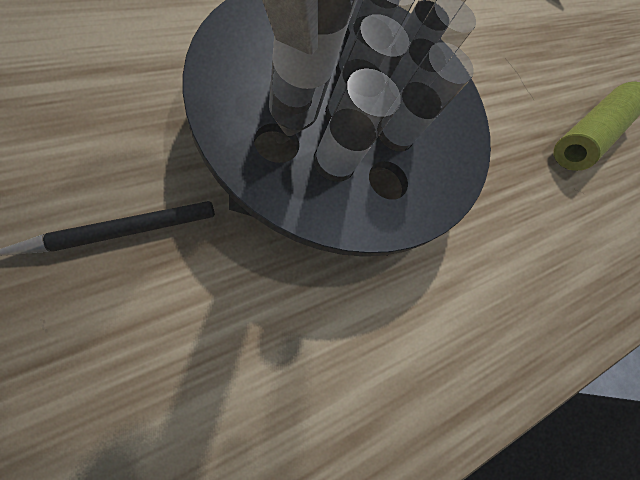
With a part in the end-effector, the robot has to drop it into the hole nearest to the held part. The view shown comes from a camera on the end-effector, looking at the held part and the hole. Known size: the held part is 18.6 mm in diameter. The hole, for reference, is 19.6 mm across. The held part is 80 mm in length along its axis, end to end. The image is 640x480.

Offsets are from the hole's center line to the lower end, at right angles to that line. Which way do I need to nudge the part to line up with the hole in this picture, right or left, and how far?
Left, 3.8 mm
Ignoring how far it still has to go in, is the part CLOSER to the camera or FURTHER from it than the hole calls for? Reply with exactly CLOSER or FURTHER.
FURTHER
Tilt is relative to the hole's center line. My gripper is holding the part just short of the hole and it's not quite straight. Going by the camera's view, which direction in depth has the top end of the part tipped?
Toward the camera
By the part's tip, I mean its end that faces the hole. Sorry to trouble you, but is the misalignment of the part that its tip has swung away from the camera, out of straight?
Yes
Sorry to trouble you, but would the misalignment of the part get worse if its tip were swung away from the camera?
Yes
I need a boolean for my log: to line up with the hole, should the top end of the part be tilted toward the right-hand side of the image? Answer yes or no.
yes
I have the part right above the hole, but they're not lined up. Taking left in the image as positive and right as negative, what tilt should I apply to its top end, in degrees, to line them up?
-2°
